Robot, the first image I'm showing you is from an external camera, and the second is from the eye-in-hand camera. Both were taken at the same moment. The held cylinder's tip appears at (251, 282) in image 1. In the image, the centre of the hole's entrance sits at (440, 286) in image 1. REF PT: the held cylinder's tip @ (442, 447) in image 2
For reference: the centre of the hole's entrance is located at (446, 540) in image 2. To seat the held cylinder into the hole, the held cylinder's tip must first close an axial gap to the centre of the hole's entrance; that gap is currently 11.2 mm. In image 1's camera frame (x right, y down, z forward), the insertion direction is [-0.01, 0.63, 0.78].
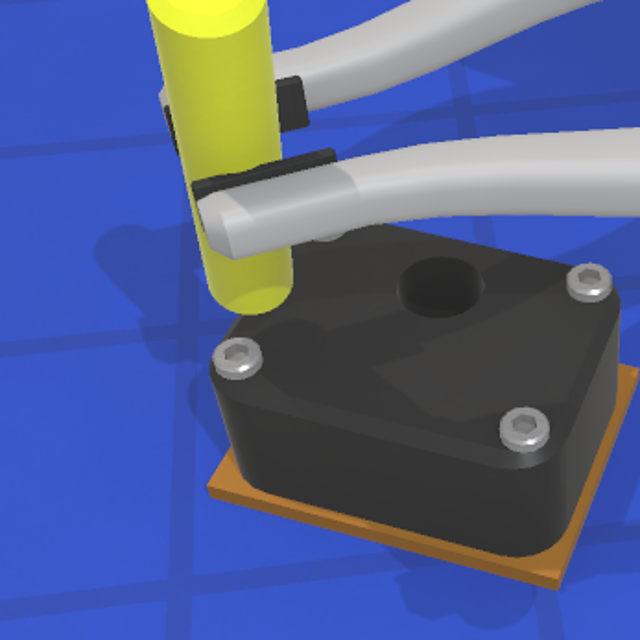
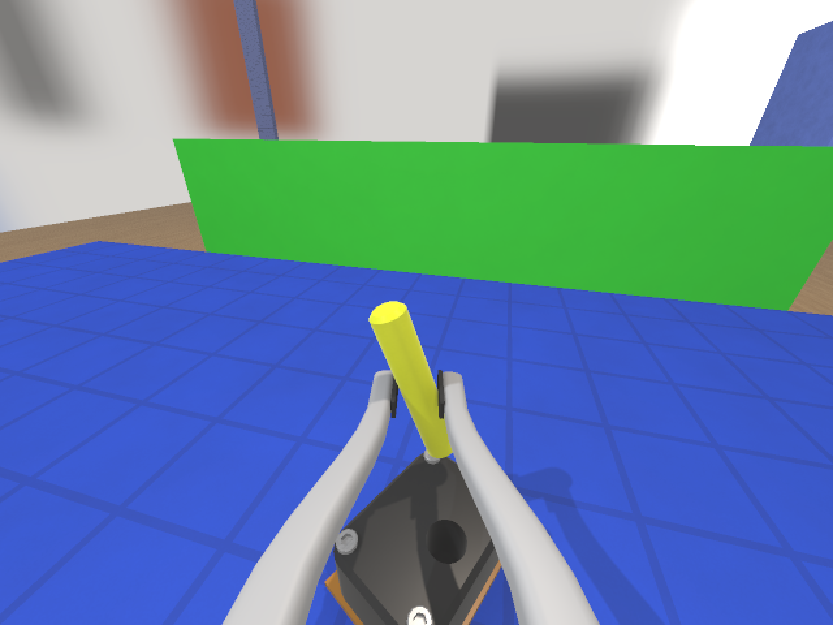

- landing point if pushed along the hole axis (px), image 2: (441, 467)
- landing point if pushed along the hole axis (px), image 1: (265, 337)

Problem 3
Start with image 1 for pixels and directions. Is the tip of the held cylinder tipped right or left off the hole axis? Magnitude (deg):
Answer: left, 4°

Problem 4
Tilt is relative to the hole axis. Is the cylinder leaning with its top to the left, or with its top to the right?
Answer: Top to the right
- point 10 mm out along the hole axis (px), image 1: (435, 237)

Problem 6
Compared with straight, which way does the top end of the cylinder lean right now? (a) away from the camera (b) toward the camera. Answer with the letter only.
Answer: b

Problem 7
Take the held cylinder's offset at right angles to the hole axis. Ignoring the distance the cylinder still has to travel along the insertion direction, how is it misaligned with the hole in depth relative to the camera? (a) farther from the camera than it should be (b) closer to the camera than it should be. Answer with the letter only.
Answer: b

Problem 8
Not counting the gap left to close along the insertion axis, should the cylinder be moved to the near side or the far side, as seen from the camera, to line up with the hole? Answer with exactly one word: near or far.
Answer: far

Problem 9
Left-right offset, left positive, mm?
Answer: 26.5 mm
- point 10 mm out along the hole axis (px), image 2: (448, 522)
